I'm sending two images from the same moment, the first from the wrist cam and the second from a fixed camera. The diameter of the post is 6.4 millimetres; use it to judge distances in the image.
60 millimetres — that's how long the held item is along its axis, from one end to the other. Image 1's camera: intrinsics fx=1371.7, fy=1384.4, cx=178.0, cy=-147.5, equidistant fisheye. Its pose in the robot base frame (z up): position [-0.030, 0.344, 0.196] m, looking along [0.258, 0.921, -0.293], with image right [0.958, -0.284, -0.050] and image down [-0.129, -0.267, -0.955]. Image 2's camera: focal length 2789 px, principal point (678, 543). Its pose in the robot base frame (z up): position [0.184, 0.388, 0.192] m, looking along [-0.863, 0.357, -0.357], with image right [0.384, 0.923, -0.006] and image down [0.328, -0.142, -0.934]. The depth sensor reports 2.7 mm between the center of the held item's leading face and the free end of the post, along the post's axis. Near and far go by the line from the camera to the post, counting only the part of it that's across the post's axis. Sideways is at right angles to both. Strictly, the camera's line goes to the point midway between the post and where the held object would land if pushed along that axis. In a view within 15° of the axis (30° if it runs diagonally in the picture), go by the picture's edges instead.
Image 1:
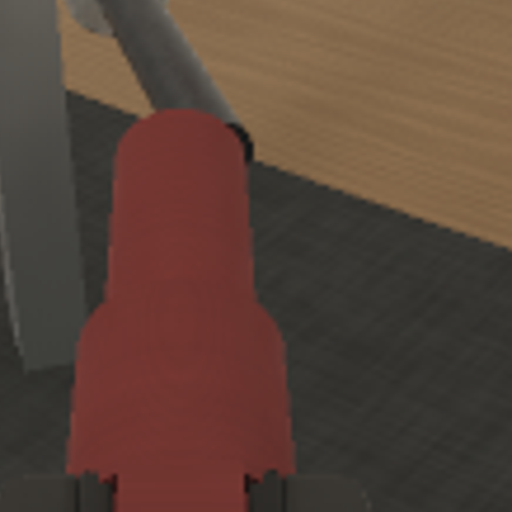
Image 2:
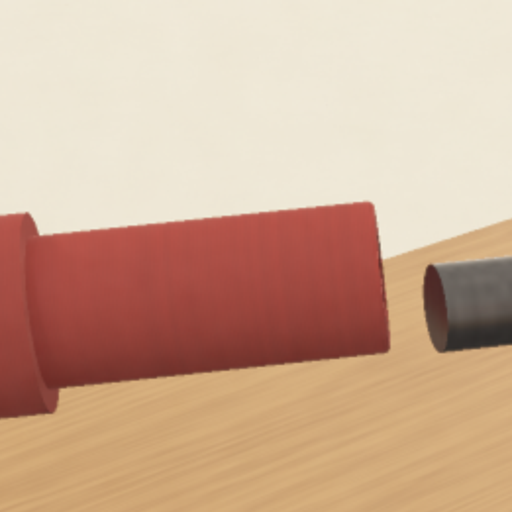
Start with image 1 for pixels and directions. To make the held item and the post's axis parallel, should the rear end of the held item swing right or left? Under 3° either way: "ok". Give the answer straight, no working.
right
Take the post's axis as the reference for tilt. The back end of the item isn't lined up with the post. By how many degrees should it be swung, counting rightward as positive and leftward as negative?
+15°
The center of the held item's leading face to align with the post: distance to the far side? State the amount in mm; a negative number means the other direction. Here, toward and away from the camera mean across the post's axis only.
3.1
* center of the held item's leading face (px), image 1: (180, 161)
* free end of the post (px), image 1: (218, 154)
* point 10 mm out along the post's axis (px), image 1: (253, 211)
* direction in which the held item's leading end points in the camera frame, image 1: [0.00, -0.36, 0.93]
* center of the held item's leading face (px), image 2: (382, 276)
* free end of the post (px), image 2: (435, 308)
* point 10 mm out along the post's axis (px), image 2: (297, 323)
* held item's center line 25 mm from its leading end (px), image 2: (33, 313)
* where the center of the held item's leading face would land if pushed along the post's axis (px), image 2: (418, 273)
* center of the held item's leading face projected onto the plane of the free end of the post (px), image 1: (172, 147)
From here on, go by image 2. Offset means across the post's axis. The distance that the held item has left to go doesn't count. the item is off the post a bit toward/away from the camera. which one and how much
away, 3.5 mm
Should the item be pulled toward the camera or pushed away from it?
pulled
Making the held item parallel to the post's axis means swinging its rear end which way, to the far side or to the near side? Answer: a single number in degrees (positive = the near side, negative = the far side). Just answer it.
15
